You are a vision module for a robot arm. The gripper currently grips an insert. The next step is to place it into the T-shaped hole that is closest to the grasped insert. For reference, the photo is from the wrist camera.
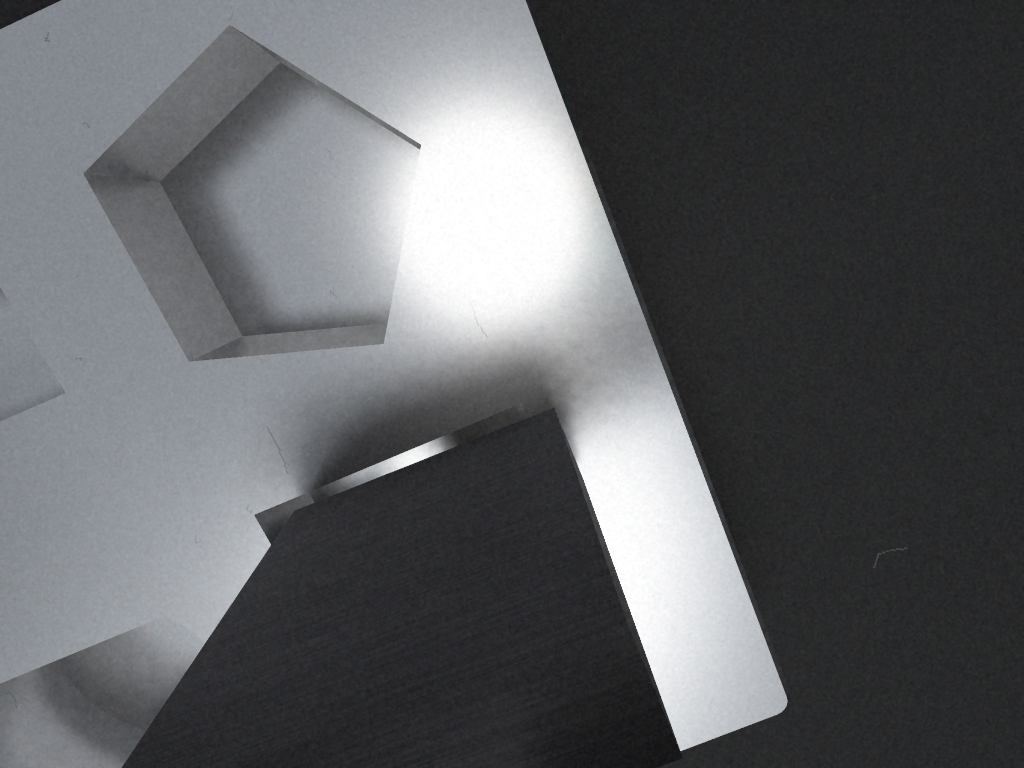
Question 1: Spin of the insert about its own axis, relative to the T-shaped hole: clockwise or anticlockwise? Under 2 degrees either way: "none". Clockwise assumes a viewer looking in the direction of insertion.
none
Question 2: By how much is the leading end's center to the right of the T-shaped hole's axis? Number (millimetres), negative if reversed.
+4.4
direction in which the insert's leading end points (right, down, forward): [-0.04, -0.24, 0.97]
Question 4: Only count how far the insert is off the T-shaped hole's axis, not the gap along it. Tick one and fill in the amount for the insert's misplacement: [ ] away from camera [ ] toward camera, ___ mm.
Toward camera, 2.4 mm
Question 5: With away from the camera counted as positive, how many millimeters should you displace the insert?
2.4 mm
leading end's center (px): (477, 576)
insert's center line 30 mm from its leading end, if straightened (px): (471, 733)
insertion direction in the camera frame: [-0.04, -0.24, 0.97]
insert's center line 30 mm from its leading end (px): (471, 733)
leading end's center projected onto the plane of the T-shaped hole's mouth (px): (477, 567)
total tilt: 0.0 degrees
